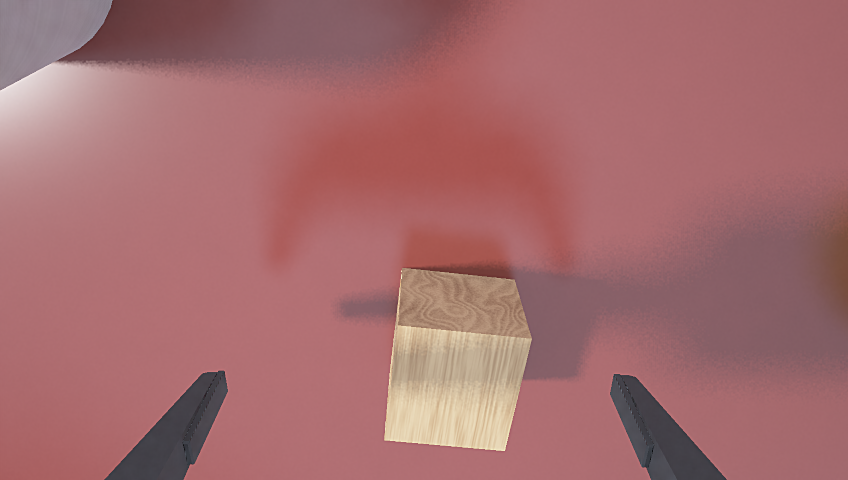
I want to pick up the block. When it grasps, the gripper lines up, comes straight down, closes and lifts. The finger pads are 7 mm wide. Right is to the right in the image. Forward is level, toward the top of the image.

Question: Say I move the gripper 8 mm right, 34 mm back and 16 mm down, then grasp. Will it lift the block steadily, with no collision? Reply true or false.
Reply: false

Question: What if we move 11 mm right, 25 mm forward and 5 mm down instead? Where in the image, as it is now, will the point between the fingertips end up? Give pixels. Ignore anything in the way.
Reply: (460, 288)

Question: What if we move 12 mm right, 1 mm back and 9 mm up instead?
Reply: (468, 407)

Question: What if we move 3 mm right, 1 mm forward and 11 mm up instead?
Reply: (431, 406)

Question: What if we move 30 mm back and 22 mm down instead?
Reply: (420, 413)

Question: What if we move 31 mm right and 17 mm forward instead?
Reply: (542, 326)

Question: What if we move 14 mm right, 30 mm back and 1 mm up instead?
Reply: (467, 467)
